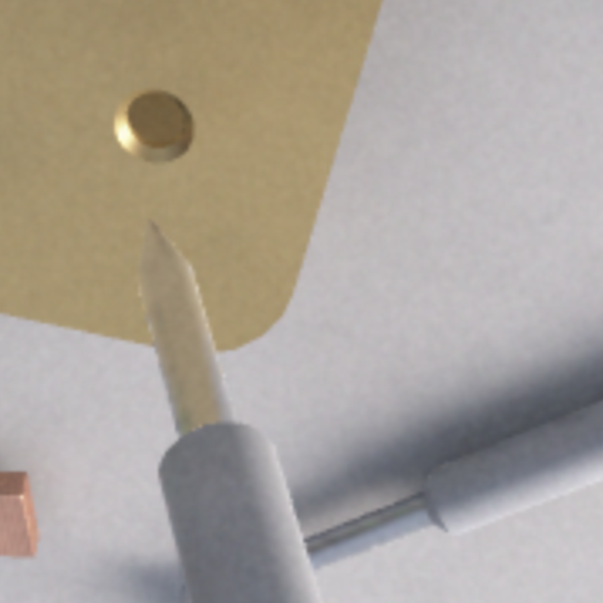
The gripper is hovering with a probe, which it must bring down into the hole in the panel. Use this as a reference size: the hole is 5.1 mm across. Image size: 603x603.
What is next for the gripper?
Tilt the probe's rear end 14 degrees to the left, pivoting on its tip. Shift the probe 0.5 mm to the left and 4.2 mm nearer to the camera. Then push it straight in.
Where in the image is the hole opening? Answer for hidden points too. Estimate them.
(154, 126)
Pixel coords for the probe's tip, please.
(149, 222)
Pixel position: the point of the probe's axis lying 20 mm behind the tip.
(194, 384)
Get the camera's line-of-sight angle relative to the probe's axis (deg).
38
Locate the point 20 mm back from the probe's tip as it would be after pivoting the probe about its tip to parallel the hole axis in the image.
(132, 378)
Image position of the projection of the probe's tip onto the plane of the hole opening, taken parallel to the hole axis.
(155, 171)
